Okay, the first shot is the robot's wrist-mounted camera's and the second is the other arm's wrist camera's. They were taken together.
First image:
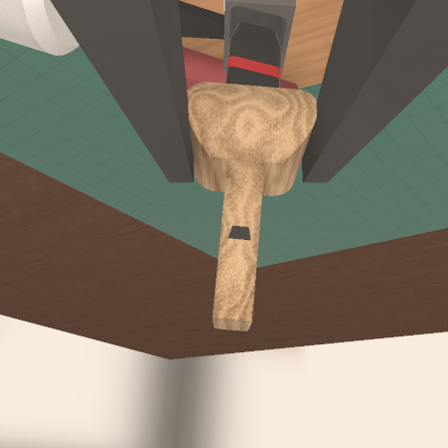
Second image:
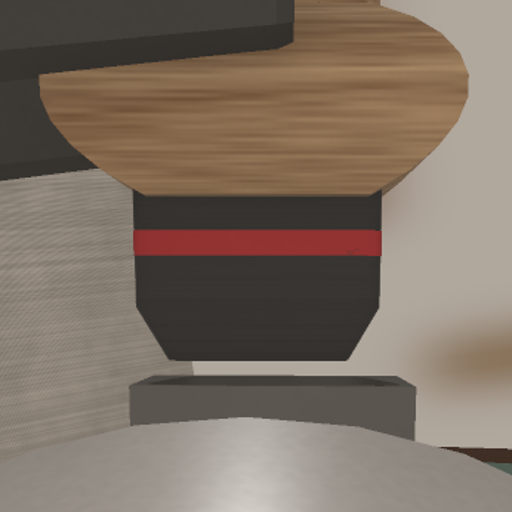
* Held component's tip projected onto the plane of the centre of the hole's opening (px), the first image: (256, 37)
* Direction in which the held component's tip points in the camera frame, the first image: [0.09, -0.97, 0.21]

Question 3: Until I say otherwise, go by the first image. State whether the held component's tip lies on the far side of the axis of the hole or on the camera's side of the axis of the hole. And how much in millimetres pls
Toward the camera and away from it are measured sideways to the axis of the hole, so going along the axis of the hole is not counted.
2.1 mm to the camera's side

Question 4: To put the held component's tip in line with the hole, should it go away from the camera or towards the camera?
Away
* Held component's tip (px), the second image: (259, 357)
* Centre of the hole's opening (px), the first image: (256, 41)
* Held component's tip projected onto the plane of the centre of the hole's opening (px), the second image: (259, 380)
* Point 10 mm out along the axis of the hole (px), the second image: (274, 306)
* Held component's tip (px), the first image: (256, 47)
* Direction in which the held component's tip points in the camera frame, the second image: [0.00, 0.98, 0.18]
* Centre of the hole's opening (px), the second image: (274, 380)
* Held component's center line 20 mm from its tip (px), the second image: (258, 206)

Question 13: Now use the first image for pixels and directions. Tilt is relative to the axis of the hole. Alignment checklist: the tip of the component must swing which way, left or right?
left

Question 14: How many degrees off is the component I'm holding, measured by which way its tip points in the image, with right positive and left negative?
2°
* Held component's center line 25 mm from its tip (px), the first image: (249, 123)
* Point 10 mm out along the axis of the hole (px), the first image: (254, 71)
